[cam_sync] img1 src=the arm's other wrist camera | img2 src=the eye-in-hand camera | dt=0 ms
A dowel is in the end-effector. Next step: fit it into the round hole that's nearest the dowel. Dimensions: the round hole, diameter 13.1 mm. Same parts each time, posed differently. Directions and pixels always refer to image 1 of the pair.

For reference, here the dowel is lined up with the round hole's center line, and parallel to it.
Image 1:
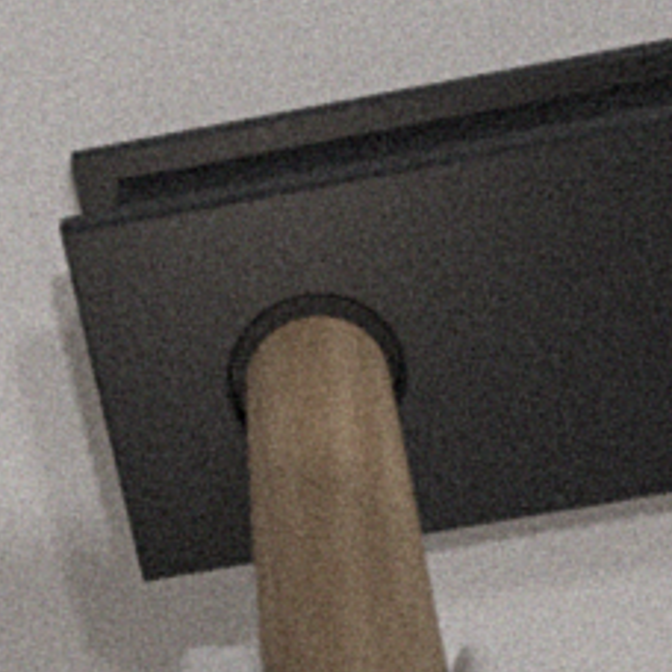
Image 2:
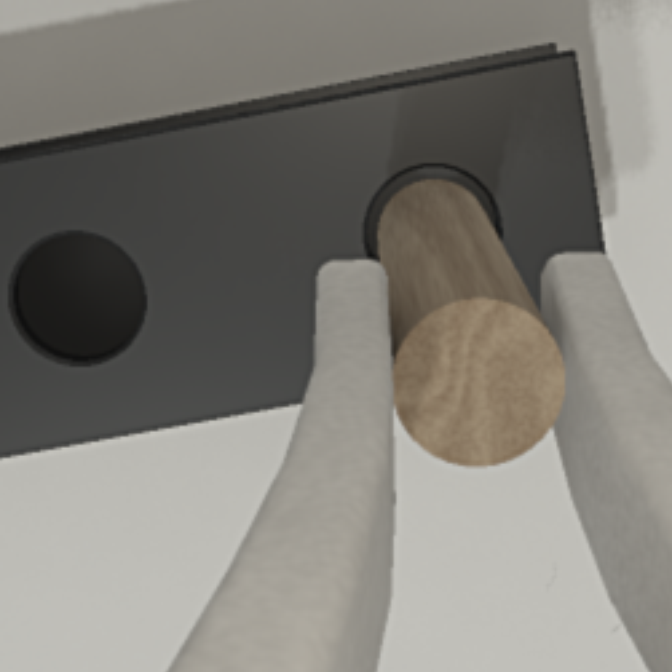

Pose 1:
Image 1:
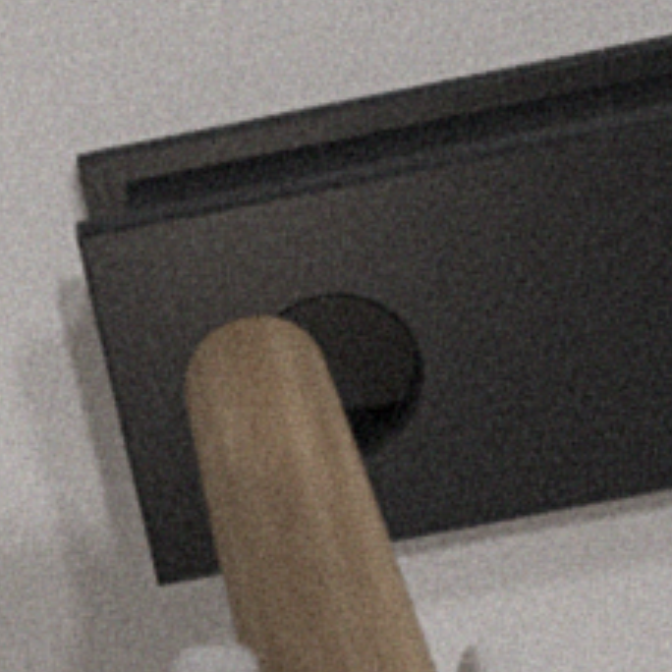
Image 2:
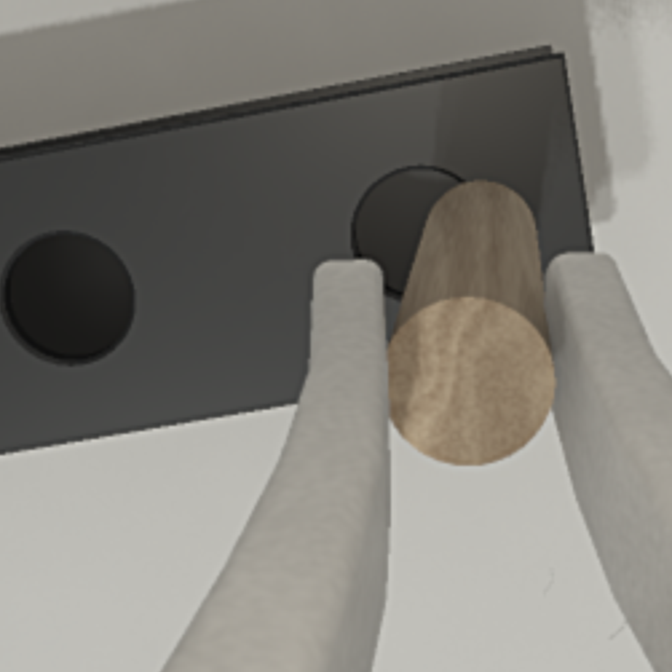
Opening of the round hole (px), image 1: (333, 381)
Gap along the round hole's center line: 0.4 mm

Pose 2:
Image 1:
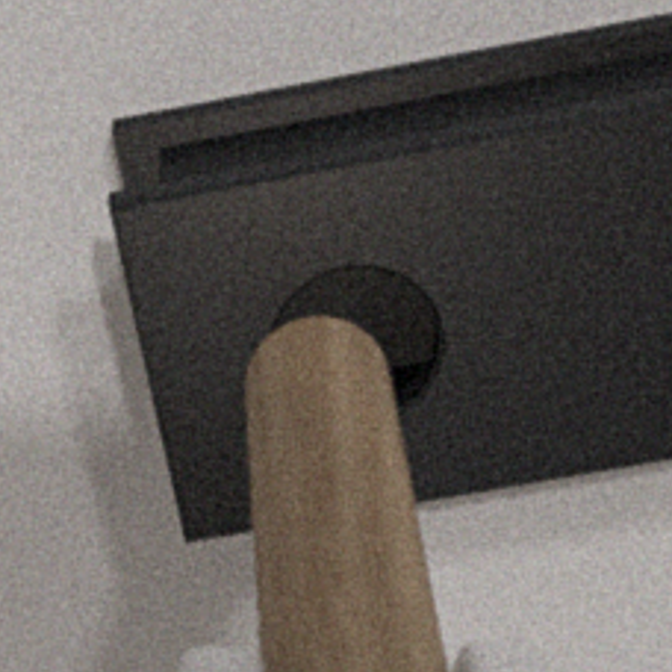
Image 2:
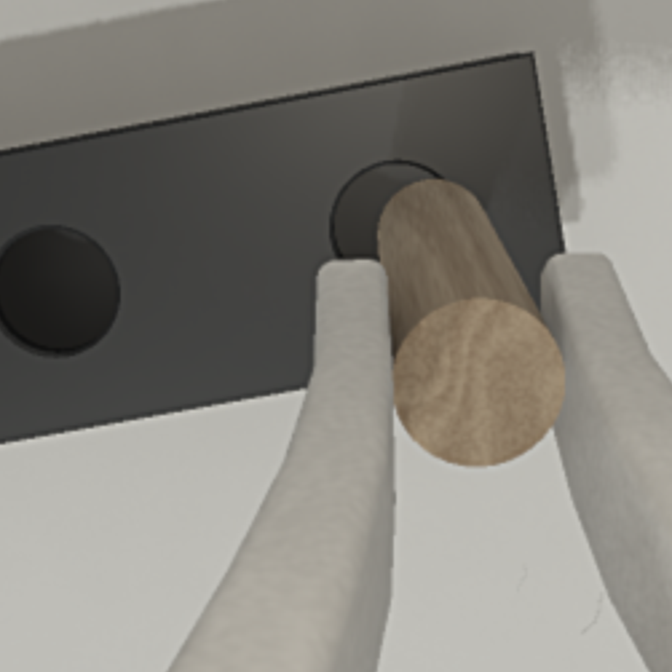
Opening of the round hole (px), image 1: (357, 349)
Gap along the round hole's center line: 6.3 mm

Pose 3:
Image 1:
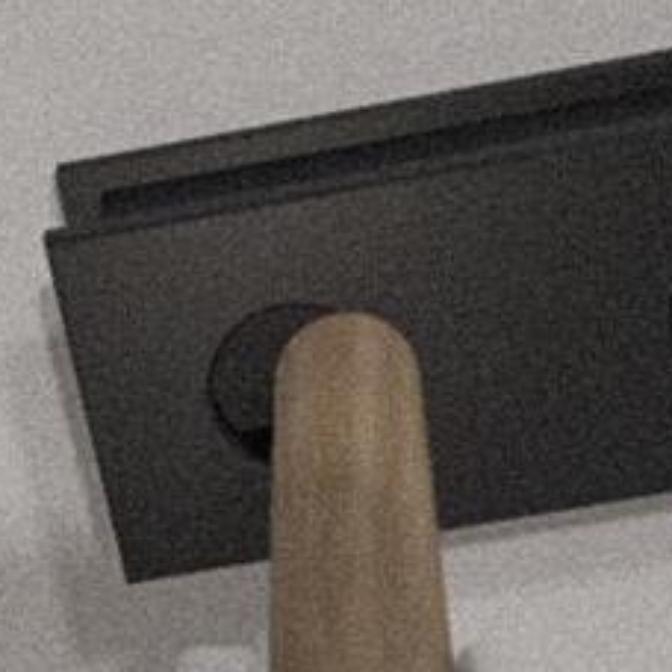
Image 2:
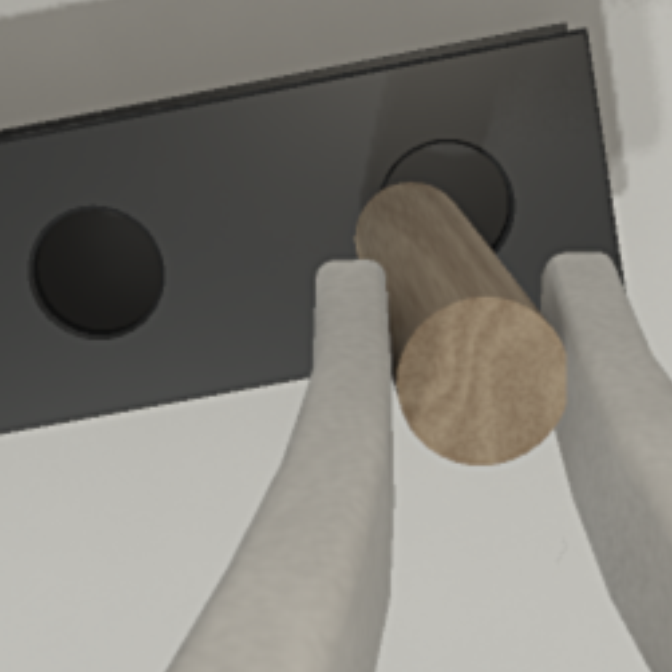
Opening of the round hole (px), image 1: (295, 388)
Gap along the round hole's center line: 4.3 mm

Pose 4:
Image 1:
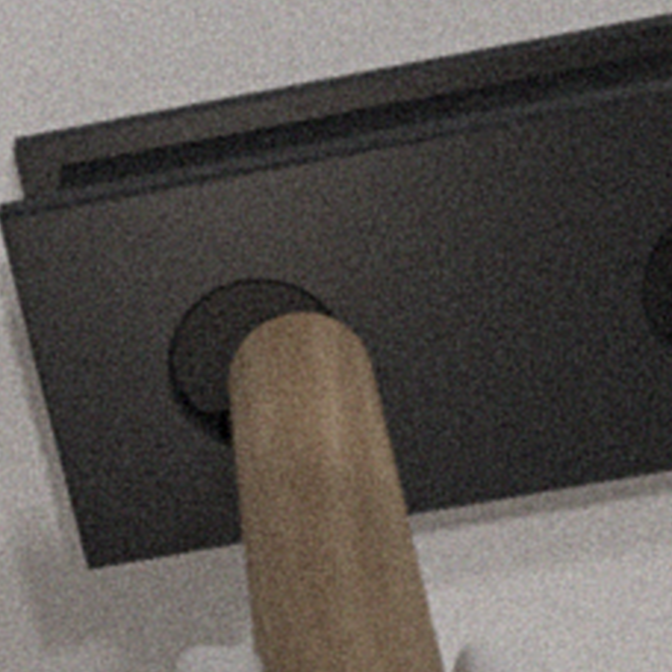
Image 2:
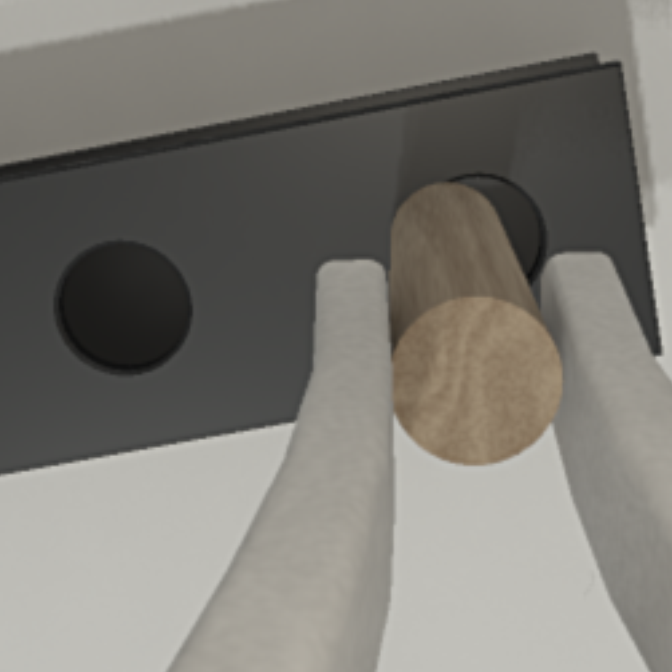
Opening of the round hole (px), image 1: (258, 366)
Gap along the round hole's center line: 1.2 mm

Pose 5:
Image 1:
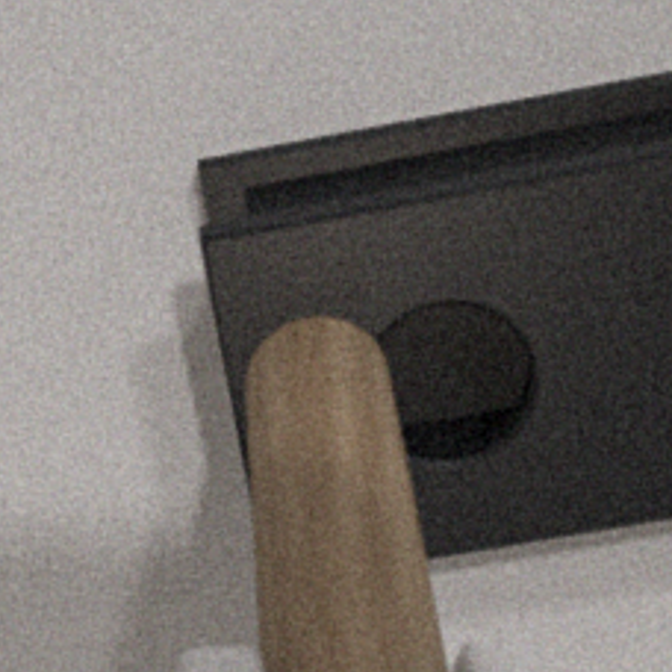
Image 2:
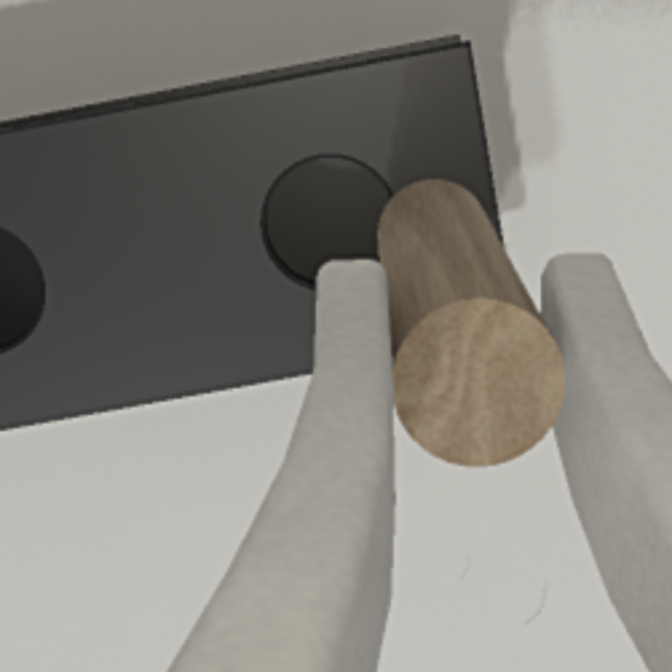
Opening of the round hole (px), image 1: (448, 387)
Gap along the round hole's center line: 1.6 mm
